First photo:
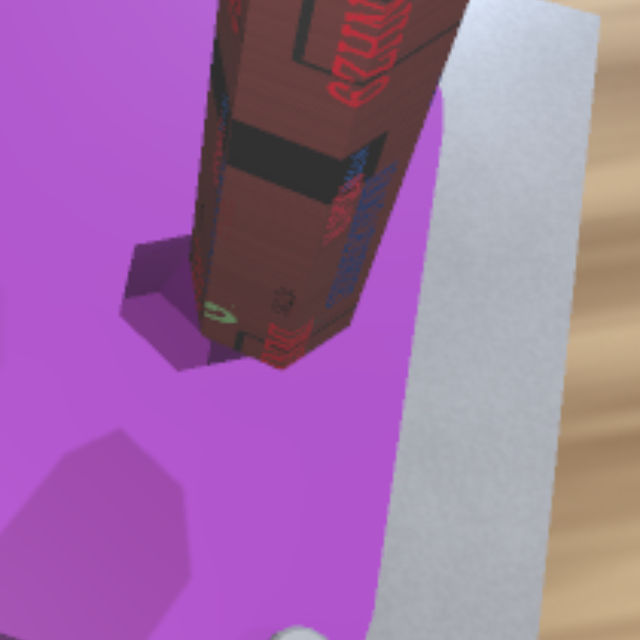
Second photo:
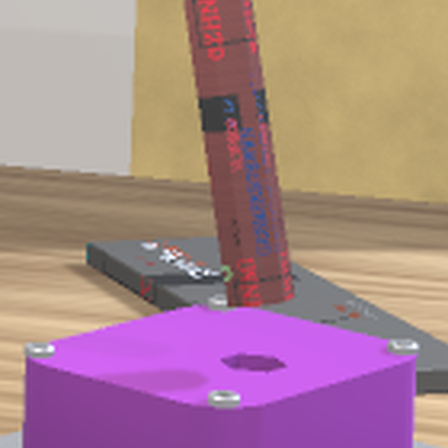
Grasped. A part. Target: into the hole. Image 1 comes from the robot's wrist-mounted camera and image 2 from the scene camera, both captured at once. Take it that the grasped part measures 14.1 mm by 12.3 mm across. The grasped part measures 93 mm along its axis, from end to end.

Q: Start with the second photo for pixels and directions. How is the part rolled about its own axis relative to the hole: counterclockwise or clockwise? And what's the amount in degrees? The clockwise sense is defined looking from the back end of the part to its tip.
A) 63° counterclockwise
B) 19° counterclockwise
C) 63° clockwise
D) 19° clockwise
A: B
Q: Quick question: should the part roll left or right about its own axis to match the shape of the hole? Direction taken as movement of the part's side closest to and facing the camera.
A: left
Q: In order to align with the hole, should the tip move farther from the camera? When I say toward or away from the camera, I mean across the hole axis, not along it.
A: yes
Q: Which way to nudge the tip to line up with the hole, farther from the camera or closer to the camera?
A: farther
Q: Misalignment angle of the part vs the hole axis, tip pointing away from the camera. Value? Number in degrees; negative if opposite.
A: -6
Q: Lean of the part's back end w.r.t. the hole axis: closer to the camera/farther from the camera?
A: farther
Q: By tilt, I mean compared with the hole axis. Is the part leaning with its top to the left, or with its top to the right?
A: Top to the left
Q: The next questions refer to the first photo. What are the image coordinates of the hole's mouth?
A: [192, 300]
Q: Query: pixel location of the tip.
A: [267, 291]
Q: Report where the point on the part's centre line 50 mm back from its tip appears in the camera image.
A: [333, 9]
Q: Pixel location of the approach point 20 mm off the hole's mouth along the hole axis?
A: [254, 227]
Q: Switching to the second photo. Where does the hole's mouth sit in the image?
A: [253, 362]
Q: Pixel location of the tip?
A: [261, 302]
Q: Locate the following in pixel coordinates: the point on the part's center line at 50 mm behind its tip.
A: [226, 59]
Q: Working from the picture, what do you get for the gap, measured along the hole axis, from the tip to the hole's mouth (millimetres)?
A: 13.8 mm
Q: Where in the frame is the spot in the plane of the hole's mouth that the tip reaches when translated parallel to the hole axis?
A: [259, 368]
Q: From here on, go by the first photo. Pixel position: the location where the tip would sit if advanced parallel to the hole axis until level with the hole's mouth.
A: [223, 337]
